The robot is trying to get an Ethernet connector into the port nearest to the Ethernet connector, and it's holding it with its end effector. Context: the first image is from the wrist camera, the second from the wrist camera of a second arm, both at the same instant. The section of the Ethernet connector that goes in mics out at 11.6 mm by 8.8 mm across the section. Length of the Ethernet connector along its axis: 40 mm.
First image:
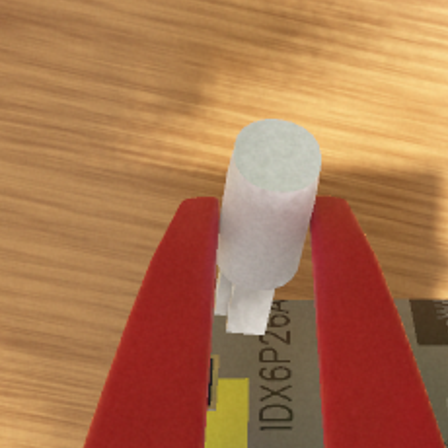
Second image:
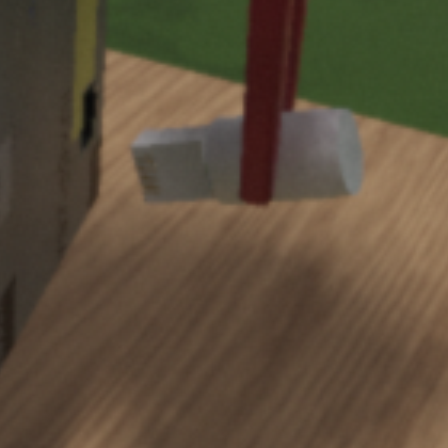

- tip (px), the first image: (245, 305)
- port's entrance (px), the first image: (191, 381)
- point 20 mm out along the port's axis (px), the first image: (188, 287)
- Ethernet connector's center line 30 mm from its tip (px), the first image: (269, 194)
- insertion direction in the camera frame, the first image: [-0.01, 0.92, 0.39]
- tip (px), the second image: (143, 167)
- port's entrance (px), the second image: (87, 116)
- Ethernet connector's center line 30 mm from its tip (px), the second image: (298, 155)
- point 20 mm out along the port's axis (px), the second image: (190, 132)
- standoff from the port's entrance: 13.6 mm
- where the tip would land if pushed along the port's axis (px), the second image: (72, 155)
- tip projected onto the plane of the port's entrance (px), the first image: (246, 368)
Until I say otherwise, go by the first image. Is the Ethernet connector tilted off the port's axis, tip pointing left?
yes
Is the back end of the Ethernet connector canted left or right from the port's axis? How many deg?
right, 6.7°
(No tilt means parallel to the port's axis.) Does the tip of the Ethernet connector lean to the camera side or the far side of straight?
It leans to the far side, by 18.6°.
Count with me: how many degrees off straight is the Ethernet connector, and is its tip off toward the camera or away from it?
18.6 degrees, away from the camera.
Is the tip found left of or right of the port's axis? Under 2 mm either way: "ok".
right
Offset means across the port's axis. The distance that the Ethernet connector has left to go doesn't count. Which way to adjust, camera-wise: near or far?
Near.
